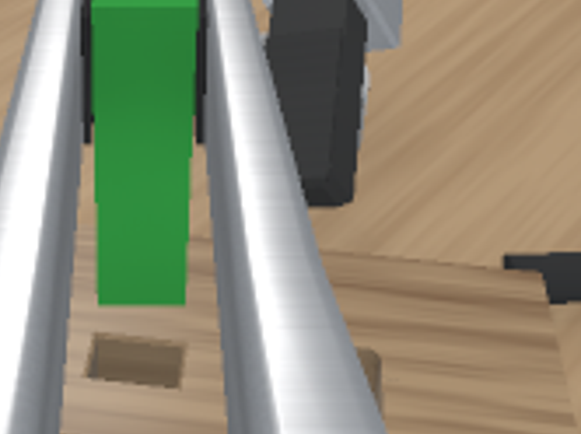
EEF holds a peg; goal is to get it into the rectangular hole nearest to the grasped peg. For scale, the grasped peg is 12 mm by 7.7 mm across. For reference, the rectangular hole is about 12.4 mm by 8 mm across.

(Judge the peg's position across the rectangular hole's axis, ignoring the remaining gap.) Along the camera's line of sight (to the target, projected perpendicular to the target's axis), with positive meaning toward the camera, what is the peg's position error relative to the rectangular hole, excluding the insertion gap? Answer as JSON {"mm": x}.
{"mm": -5.4}
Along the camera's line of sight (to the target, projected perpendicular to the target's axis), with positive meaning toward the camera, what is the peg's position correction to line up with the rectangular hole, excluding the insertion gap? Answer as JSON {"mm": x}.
{"mm": 5.4}
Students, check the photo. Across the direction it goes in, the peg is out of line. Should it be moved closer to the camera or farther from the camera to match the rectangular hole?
Closer
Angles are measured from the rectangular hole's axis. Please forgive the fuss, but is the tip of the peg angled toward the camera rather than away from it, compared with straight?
No
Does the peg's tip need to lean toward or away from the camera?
It needs to lean toward the camera.
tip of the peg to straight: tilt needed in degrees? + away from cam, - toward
-7.9°
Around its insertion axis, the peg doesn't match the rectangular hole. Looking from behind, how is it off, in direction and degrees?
Counter-clockwise by 8.3°
